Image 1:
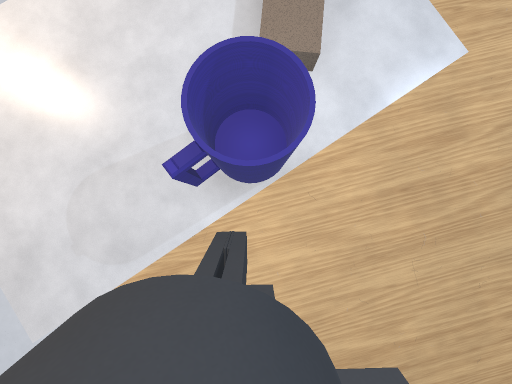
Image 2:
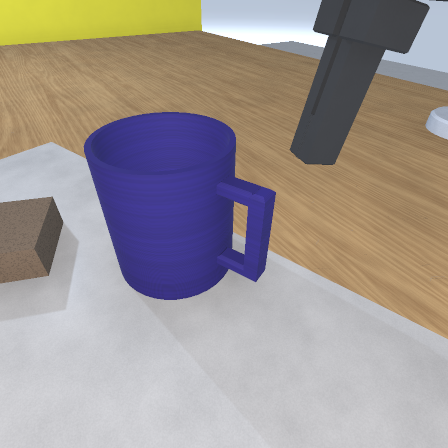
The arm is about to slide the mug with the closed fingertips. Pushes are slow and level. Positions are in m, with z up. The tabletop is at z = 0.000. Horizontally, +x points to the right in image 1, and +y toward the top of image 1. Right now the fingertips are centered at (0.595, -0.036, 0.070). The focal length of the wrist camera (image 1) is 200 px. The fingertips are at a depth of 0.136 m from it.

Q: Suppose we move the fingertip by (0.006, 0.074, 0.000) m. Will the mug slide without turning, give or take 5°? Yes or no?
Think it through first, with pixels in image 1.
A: The push goes from (232, 246) to (241, 141).
In image 1, it goes mostly up.
The center of mass is at (244, 135). Projected to the push's height, it's at (242, 120).
The push's line passes through the center of mass.
Pushing up, through the center of mass, slides it with almost no turn.
Answer: Yes
